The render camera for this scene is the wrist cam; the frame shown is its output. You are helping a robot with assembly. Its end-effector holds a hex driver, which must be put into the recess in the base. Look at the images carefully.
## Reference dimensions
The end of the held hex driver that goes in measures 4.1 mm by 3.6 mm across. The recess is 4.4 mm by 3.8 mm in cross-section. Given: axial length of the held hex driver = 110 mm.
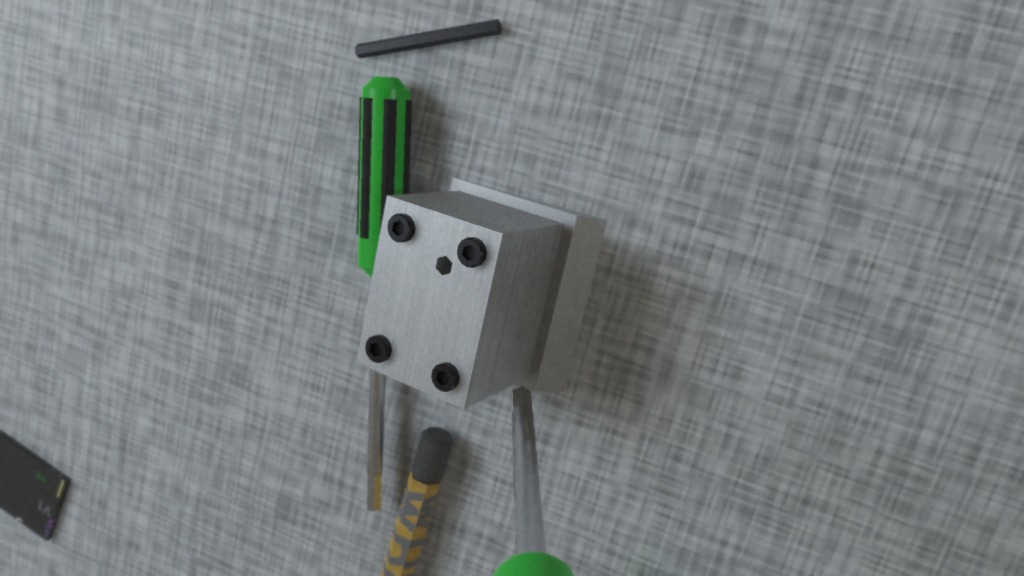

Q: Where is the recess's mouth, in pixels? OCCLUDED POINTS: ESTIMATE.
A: (443, 265)
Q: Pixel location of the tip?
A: (521, 394)
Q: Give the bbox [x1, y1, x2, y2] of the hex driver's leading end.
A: [512, 385, 530, 404]
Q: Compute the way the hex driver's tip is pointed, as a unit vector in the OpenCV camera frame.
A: [-0.01, -0.26, 0.96]
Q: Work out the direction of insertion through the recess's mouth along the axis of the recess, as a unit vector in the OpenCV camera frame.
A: [0.47, -0.13, 0.87]
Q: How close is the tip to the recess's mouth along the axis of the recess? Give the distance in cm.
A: 0.26 cm
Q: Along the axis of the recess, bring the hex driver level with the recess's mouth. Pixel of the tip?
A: (527, 391)
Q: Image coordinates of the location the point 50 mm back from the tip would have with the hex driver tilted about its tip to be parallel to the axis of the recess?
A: (366, 476)
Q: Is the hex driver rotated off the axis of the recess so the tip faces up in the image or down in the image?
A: up
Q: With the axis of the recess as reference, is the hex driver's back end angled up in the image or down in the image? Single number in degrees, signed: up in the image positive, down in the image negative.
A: -16
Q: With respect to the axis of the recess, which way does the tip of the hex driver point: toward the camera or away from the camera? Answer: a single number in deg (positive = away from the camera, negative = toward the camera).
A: +25
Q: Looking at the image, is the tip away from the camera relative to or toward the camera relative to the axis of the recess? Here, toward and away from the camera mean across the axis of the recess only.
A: toward
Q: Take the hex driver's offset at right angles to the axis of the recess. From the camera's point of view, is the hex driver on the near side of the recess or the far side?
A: The near side.
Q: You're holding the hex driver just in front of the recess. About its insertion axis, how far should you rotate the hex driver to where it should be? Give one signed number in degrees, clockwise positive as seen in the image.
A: +9°
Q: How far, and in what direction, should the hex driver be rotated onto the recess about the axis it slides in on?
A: 9 degrees clockwise
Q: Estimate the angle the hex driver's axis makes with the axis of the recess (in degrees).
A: 29 degrees
